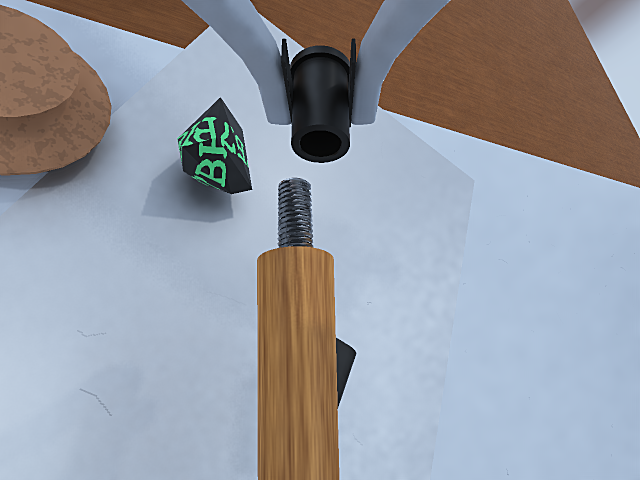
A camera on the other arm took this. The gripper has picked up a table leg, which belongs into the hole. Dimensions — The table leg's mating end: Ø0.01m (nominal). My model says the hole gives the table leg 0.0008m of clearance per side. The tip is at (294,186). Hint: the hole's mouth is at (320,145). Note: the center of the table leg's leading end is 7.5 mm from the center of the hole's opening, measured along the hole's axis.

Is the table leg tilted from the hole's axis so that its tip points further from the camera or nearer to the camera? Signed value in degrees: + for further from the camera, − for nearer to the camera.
-1

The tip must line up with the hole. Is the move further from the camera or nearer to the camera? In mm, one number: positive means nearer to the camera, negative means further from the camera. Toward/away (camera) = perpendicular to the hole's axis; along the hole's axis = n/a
10

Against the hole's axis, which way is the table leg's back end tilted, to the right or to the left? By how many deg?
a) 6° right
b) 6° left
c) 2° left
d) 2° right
d

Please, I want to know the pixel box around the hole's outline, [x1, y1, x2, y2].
[300, 131, 341, 157]

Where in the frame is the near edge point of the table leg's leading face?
(294,177)

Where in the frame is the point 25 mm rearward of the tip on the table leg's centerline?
(295,265)

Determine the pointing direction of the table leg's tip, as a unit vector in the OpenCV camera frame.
[-0.05, -0.93, 0.38]

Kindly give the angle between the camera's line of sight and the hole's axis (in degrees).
51

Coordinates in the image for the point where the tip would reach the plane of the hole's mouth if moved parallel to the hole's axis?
(295,164)

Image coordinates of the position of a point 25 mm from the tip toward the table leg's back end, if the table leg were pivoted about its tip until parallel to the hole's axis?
(291,265)
